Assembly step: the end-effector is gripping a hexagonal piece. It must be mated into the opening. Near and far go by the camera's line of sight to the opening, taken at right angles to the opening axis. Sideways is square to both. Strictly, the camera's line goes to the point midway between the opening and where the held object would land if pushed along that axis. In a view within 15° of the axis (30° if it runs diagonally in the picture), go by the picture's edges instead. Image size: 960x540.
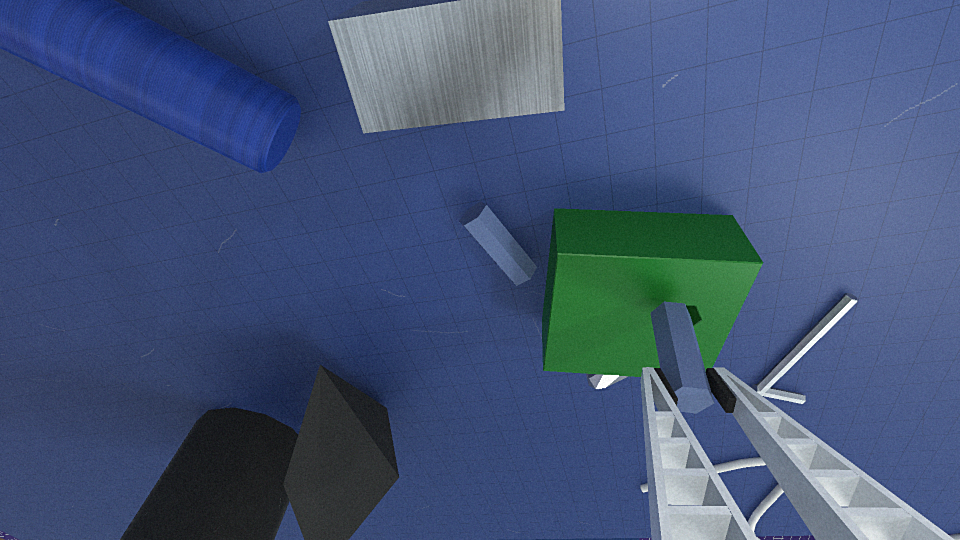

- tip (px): (670, 314)
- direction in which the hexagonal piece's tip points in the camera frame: [0.16, -0.62, 0.77]
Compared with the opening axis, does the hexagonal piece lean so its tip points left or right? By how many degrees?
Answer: right, 4°
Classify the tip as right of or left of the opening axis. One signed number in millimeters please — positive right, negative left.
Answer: -2.5
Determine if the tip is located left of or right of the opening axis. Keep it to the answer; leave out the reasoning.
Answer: left
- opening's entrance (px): (679, 319)
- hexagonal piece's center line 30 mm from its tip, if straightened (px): (693, 383)
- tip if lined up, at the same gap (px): (683, 330)
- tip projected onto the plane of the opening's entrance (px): (666, 303)
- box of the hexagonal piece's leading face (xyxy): [651, 301, 689, 327]
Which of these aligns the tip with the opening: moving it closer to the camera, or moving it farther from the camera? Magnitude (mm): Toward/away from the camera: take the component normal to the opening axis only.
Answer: farther, 9.9 mm
